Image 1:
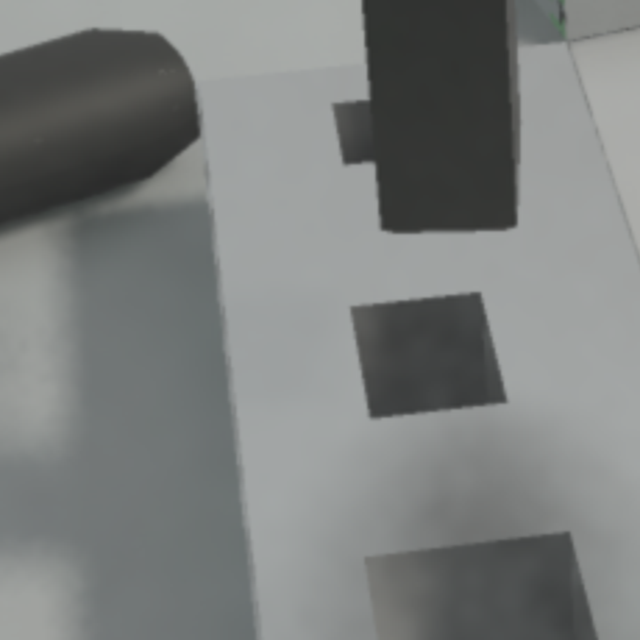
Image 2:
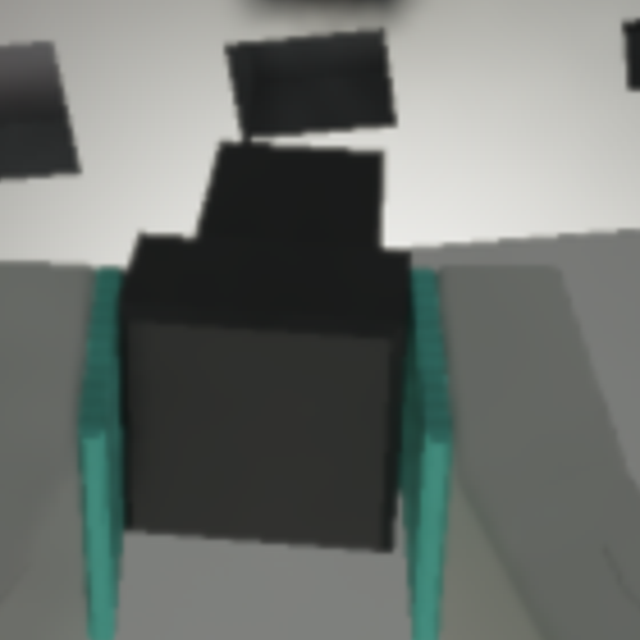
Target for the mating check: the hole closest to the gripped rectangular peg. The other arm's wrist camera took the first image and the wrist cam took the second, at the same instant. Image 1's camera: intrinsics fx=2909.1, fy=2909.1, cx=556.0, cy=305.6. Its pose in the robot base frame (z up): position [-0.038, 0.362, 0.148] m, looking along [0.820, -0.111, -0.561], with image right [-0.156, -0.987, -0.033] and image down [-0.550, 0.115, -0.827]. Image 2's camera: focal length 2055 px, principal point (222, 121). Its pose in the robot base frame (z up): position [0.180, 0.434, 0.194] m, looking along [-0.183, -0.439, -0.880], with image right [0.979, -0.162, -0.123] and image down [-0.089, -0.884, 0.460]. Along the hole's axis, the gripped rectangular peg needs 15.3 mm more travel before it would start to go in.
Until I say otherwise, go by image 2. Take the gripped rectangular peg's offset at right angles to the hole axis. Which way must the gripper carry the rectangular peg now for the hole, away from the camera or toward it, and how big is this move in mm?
Toward the camera, 2.8 mm.

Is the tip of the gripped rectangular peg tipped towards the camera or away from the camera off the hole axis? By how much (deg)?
0 degrees

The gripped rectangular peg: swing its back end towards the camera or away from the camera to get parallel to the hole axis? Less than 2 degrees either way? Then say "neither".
neither

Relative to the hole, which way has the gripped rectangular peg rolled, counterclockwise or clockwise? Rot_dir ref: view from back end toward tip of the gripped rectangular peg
Clockwise

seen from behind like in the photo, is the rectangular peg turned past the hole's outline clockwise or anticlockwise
clockwise

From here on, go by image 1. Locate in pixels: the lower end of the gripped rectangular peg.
(453, 185)

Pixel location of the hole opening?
(426, 353)

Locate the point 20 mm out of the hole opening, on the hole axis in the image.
(411, 137)

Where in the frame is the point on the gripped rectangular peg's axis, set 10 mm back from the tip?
(445, 72)

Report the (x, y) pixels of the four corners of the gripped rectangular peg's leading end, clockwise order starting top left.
(404, 142), (508, 139), (505, 230), (395, 233)

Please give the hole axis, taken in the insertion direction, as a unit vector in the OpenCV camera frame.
[0.03, 0.83, 0.56]

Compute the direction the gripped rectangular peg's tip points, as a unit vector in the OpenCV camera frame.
[0.04, 0.83, 0.56]

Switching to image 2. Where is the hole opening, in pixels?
(311, 85)

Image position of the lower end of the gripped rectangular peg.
(302, 188)

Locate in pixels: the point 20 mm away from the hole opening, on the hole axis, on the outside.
(292, 185)

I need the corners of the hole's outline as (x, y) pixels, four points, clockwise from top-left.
(223, 43), (384, 28), (398, 127), (240, 141)

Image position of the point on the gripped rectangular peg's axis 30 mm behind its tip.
(268, 373)

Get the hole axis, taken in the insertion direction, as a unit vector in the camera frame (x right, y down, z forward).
[0.12, -0.46, 0.88]

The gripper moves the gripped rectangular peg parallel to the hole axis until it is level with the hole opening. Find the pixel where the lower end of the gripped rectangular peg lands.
(316, 112)

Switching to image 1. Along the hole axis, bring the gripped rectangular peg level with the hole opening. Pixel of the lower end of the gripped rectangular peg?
(463, 348)

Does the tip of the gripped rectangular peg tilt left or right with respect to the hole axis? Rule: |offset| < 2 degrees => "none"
none

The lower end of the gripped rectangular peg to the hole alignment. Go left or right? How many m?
Left, 0.0029 m
